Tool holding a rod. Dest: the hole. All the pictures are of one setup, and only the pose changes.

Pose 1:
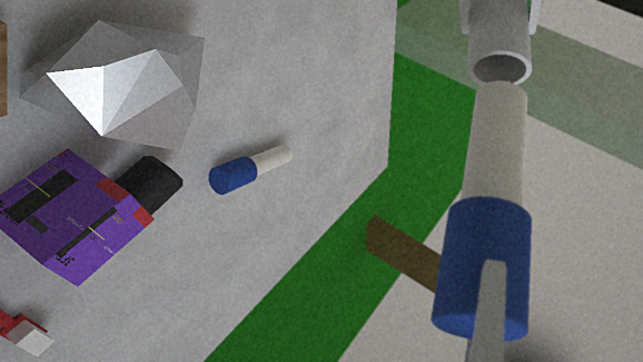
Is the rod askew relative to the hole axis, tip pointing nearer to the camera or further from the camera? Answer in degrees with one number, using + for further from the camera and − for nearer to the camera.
8
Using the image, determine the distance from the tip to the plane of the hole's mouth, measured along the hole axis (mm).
6.3 mm

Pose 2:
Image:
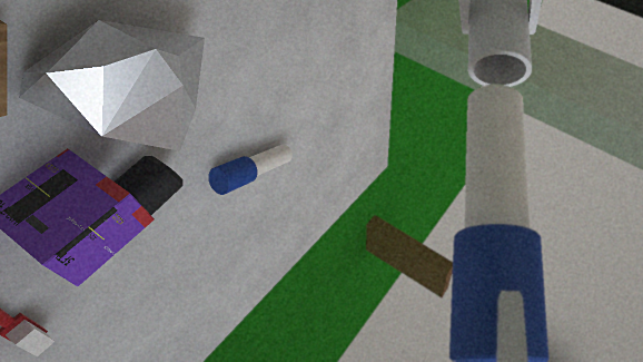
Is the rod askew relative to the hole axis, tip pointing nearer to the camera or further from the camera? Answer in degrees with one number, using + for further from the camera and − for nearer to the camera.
0
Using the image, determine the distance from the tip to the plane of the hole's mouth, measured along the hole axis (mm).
11.1 mm

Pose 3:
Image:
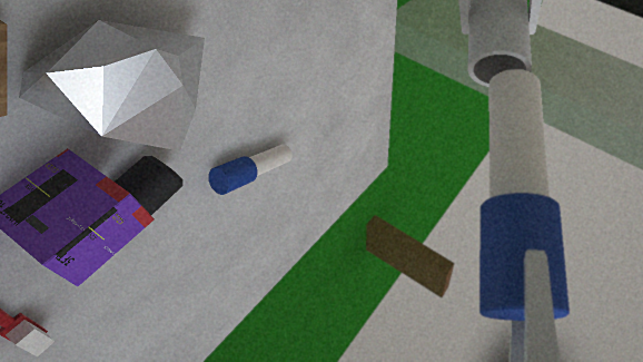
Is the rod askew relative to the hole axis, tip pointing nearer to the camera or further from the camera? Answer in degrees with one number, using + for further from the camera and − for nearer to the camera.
0
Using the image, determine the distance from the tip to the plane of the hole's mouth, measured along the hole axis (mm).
1.6 mm

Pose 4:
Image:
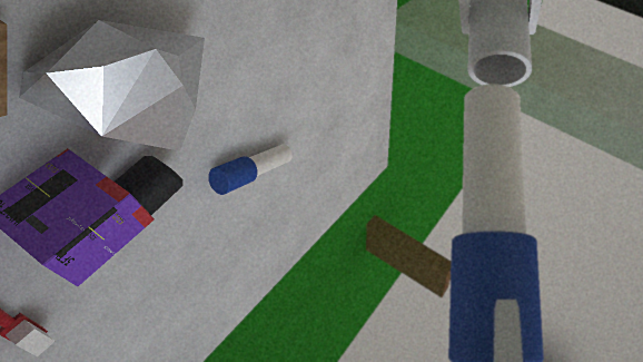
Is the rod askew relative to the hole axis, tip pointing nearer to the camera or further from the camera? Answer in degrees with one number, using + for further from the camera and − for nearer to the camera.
-6
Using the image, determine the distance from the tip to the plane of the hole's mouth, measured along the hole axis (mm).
11.1 mm

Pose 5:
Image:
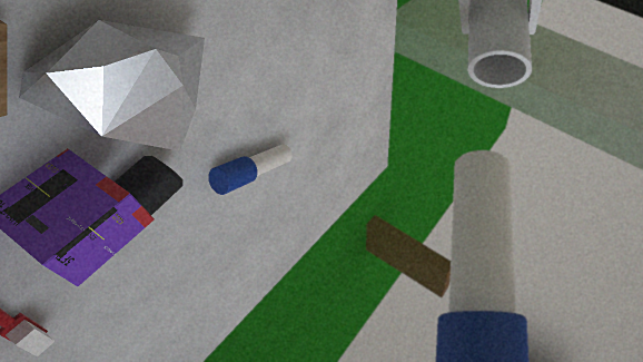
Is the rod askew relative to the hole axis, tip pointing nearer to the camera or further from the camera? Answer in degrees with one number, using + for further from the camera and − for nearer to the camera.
0
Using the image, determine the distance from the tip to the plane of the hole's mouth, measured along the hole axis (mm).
27.6 mm

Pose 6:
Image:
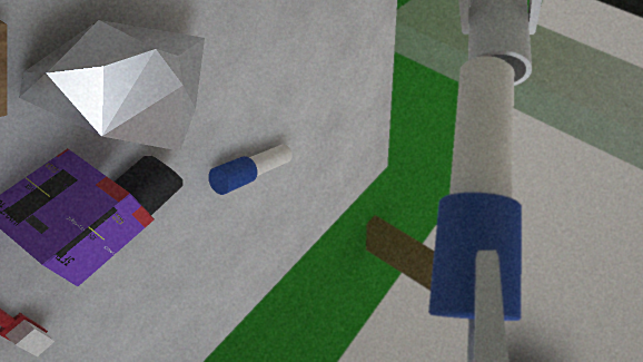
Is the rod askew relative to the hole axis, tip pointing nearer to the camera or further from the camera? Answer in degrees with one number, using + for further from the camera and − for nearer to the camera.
-5
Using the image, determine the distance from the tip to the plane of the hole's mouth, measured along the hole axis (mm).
3.0 mm

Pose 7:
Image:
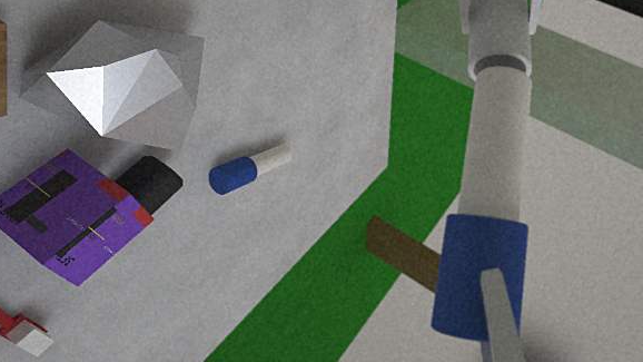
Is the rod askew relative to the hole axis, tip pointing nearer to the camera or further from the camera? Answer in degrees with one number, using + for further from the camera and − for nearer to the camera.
-13
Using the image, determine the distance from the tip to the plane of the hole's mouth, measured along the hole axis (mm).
7.3 mm

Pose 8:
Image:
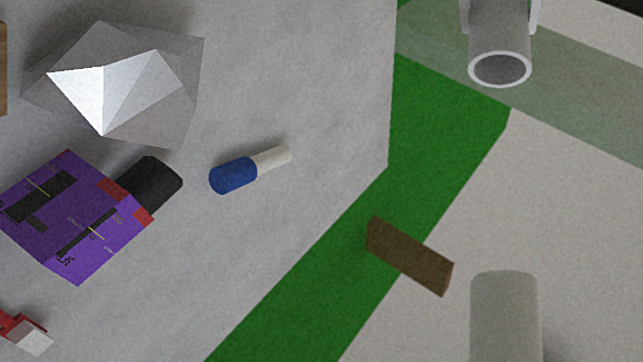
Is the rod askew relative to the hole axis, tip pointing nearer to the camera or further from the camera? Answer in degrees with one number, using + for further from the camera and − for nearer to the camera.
0
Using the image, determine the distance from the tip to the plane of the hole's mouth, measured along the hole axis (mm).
59.1 mm
